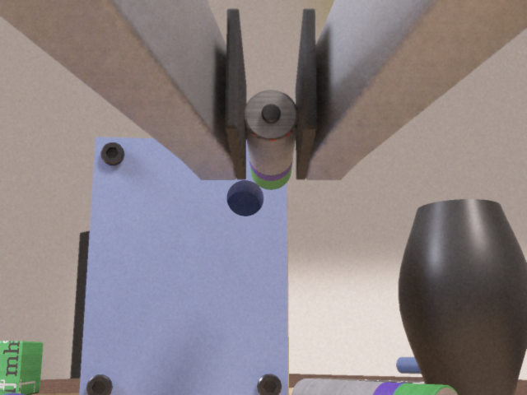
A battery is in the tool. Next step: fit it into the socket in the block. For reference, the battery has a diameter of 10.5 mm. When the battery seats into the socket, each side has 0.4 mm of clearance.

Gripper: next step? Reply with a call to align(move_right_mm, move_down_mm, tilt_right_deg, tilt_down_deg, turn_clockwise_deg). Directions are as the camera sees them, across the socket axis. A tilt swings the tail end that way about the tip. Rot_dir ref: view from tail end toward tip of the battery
align(-5.1, 0.2, 5, -2, 0)
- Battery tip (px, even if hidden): (271, 170)
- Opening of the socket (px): (245, 198)
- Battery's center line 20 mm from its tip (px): (271, 149)
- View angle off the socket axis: 13°
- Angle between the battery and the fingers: 0°
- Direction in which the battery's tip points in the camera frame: [0.00, 0.20, 0.98]
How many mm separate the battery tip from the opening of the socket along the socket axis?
Hard to tell from nearly end-on: roughly 14 to 35 mm. A look from the side would help.
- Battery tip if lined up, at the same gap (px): (251, 170)
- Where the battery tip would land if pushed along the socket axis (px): (262, 197)
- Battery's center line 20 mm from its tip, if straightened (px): (278, 146)
